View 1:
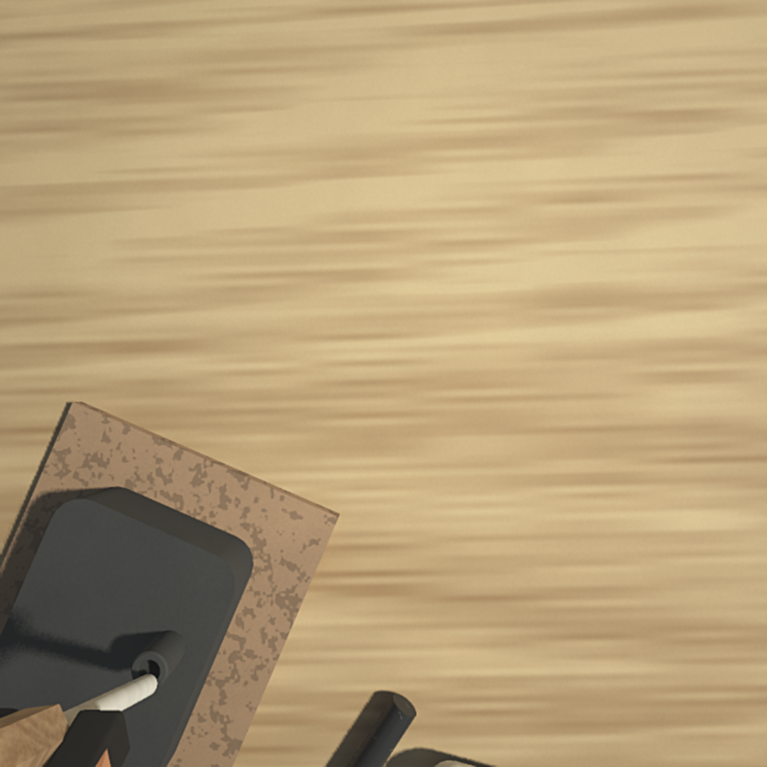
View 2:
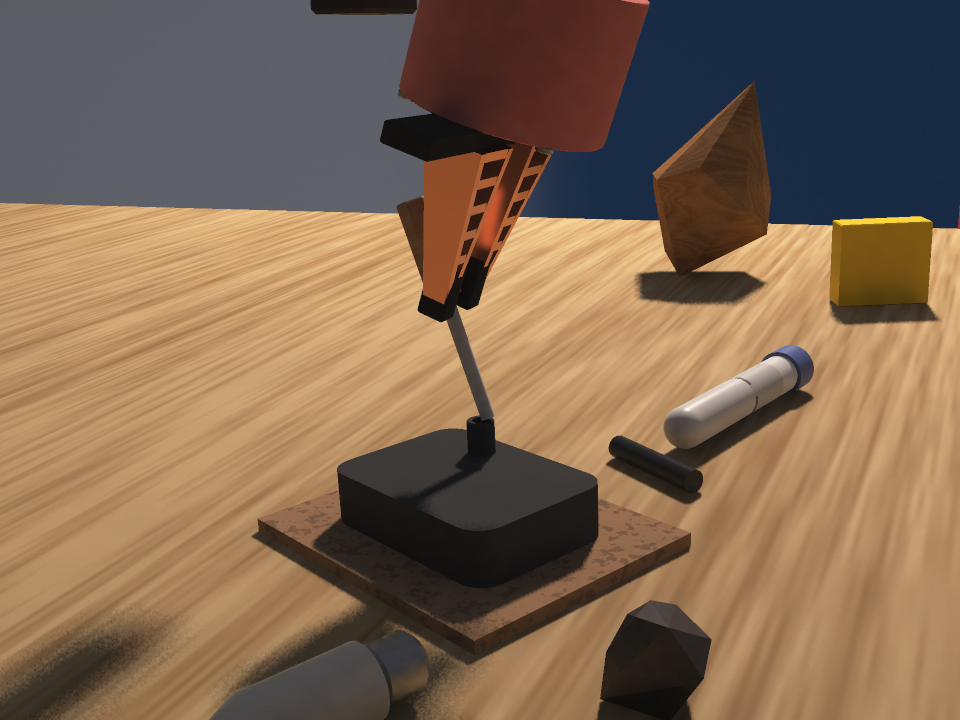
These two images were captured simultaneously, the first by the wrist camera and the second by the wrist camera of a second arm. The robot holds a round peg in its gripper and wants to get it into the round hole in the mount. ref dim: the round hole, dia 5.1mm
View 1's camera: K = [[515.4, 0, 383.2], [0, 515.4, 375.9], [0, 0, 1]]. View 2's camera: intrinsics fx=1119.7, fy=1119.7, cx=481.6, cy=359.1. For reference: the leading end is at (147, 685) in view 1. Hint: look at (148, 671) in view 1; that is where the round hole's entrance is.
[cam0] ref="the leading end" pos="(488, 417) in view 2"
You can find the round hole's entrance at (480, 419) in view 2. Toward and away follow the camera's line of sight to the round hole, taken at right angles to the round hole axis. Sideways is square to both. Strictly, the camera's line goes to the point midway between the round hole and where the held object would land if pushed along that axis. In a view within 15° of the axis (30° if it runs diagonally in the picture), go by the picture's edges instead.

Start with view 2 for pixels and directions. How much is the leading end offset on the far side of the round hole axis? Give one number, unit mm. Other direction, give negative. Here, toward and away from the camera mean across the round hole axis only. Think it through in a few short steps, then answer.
View 2: leading end at (488, 417), round hole at (480, 419)
View 1: leading end at (147, 685), round hole at (148, 671)
Let g be the gap along the axis, d the offset away from view 2's camera, and s the offset to the right in view 2
s ≈ 2.4 mm
In view 2 it looks 0.4 mm out along the axis: 0.94 g + 0.34 d = 0.4
In view 1 it looks 2.1 mm out along the axis: 0.59 g - 0.75 d + 0.31 s = 2.1
Solving: g = 0.8 mm, d = -1.1 mm
Final answer: -1.1
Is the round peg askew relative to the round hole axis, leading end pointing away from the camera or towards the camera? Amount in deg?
towards, 10°
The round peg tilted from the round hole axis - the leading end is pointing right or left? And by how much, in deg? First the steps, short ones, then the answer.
Leading end at (488, 417)
50 mm back along its center line: (433, 262)
If it were straight, that would be at (480, 256)
The difference has a component of 47.5 px left
At about 3.38 px/mm, that's 47.5 / 3.38 = 14.1 mm
Its tail end leans asin(14.1 / 50) = 16° that way, so its leading end points right
Final answer: right, 16°
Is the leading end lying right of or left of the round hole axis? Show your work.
Leading end at (488, 417), round hole at (480, 419)
Gap along the axis ≈ 0.9 mm
Pushed straight in, it lands at (488, 420)
Its miss has a component of 7.9 px right
Scale that way ≈ 3.28 px/mm
Offset = 7.9 / 3.28 = 2.4 mm
Final answer: right
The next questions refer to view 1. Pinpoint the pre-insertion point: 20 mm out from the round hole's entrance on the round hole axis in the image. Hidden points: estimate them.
(98, 729)
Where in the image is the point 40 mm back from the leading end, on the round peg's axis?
(36, 740)
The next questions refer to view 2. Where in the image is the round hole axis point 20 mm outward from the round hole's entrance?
(477, 356)
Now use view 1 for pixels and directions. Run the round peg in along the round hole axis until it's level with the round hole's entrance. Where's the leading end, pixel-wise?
(149, 683)
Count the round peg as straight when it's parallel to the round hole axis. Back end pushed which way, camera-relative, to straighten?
Away from the camera.
